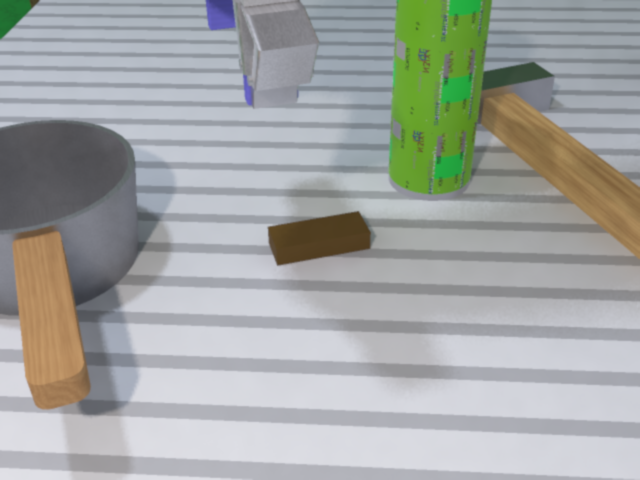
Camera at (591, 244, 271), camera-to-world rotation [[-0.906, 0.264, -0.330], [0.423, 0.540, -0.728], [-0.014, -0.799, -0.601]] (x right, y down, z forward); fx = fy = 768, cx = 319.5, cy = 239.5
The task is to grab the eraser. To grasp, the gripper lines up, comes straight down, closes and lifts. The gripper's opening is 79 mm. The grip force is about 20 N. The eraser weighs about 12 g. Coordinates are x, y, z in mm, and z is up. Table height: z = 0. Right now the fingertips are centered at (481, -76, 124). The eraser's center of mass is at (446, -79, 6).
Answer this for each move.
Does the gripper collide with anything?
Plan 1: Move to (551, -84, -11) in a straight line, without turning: Yes
